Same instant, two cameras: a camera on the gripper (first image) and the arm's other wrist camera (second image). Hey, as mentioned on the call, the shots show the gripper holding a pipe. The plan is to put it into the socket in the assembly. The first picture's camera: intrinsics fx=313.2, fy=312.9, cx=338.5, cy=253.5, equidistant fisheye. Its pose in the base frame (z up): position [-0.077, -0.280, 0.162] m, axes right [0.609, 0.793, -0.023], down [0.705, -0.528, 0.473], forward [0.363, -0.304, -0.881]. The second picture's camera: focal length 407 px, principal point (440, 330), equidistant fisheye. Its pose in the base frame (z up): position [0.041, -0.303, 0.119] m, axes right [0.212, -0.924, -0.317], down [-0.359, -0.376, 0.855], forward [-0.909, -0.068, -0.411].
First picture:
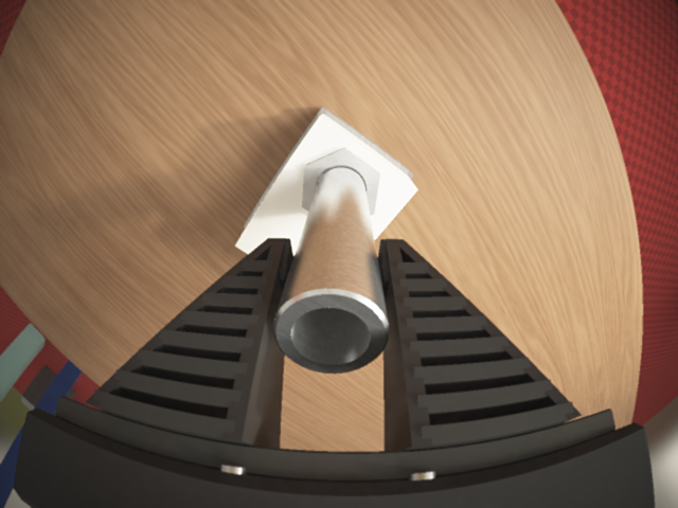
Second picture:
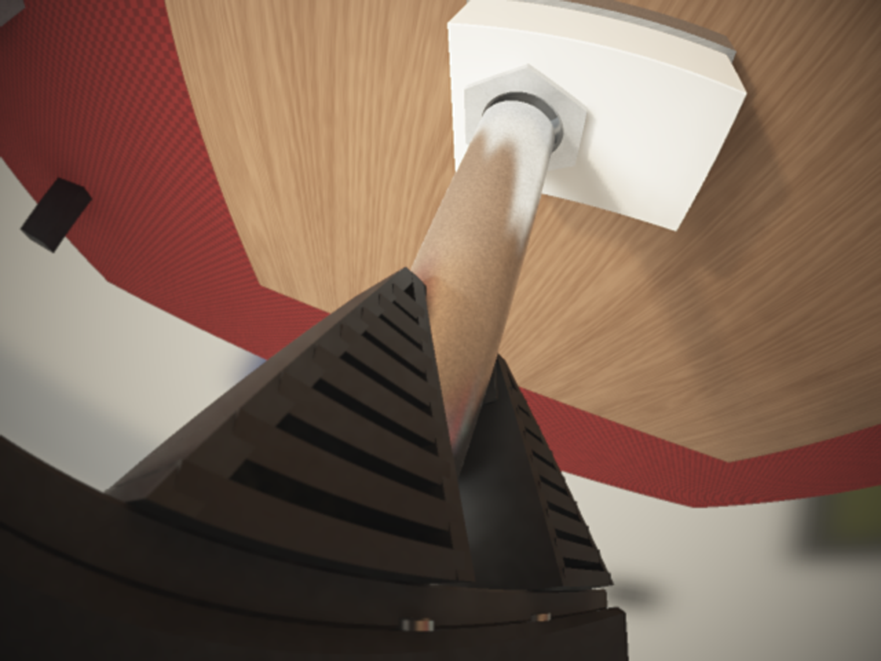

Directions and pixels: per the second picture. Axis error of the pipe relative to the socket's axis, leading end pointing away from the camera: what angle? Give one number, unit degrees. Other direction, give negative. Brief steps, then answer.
Leading end at (517, 133)
50 mm back along its center line: (476, 243)
If it were straight, that would be at (477, 243)
The difference has a component of 0.7 px away from the camera
At about 2.4 px/mm, that's 0.7 / 2.4 = 0.3 mm
Its back end leans asin(0.3 / 50) = 0° that way
=> 0

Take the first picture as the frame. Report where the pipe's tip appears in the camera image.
(341, 191)

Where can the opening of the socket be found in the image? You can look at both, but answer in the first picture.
(340, 190)

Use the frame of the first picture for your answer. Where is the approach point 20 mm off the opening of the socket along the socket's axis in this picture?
(339, 202)

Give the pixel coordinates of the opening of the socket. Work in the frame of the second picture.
(521, 127)

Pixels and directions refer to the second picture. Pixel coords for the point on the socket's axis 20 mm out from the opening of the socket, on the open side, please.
(509, 162)

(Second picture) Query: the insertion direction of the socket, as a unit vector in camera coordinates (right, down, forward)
[0.32, -0.85, 0.41]

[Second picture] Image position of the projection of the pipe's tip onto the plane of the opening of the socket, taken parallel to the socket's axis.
(519, 127)

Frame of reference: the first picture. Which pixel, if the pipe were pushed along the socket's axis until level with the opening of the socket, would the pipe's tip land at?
(341, 189)
